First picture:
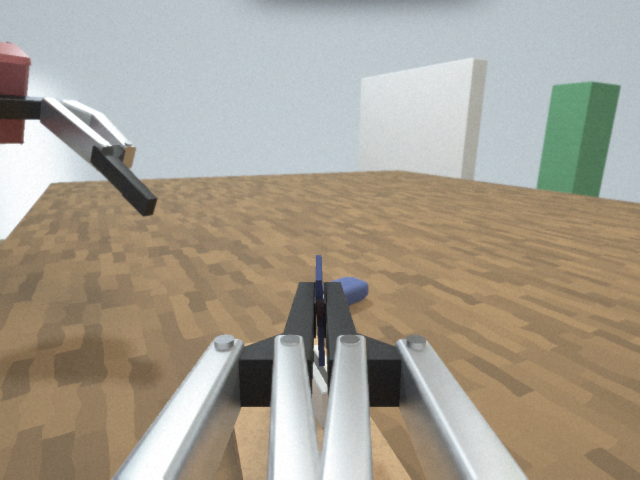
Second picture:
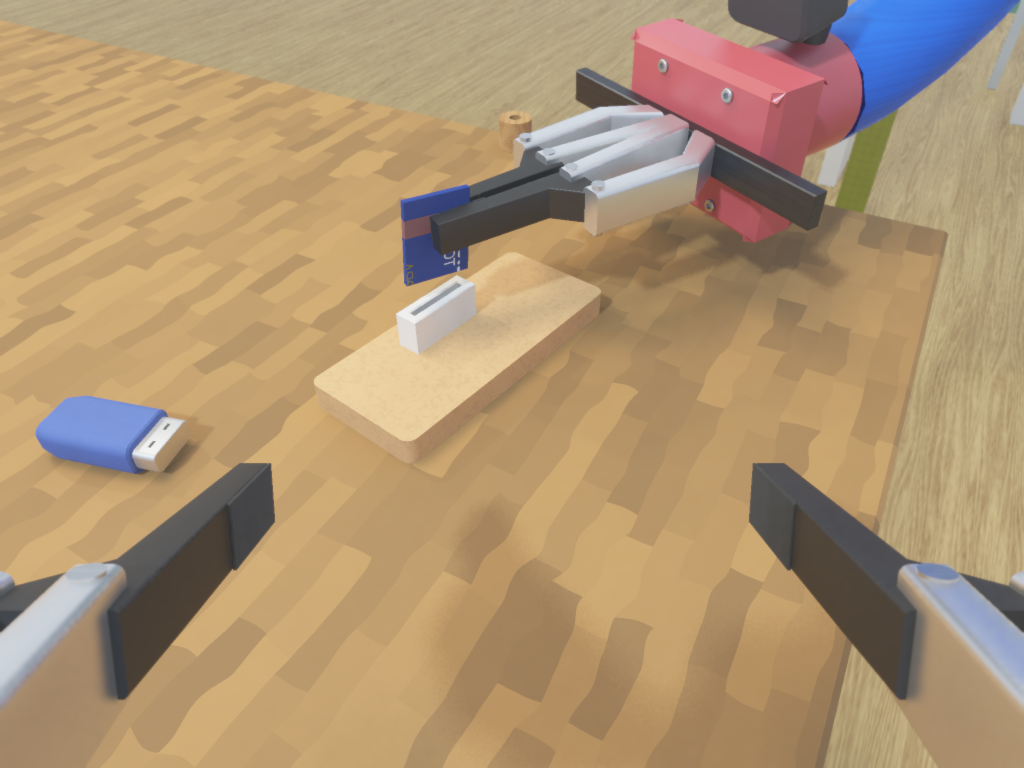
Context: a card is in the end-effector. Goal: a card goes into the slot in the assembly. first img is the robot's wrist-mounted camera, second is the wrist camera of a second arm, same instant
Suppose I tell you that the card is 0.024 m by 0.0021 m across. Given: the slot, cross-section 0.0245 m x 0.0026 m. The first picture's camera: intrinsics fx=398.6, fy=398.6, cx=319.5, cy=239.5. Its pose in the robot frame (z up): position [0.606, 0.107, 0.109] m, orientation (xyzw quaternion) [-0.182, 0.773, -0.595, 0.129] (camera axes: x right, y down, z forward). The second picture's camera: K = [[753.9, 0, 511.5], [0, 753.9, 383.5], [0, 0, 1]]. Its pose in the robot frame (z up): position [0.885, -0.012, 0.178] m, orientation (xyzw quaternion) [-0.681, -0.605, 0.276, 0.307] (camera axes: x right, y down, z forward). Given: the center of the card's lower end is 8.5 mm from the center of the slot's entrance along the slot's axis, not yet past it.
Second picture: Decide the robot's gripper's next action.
Swing the card's top 4° left, pivoting on its leading end. Roll it 18° counterclockwise, as seen from its top. Move the card 0.7 mm left and 0.7 mm towards the camera. Then guide it straight in.
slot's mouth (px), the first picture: [320, 366]
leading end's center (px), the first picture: [321, 347]
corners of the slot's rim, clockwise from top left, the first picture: [307, 350], [313, 349], [335, 384], [328, 385]
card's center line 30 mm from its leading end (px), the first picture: [318, 271]
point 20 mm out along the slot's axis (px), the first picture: [321, 317]
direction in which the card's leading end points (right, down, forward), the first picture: [0.03, 0.95, 0.30]
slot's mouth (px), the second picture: [436, 297]
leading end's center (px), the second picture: [436, 276]
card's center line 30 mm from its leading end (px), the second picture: [435, 198]
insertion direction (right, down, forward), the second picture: [0.01, 0.75, 0.66]
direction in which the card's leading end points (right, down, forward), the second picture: [-0.06, 0.74, 0.67]
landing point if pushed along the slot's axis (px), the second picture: [438, 296]
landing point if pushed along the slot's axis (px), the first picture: [321, 367]
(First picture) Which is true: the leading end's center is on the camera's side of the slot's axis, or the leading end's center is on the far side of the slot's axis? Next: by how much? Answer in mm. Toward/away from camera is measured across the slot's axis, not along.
camera's side, 0.9 mm
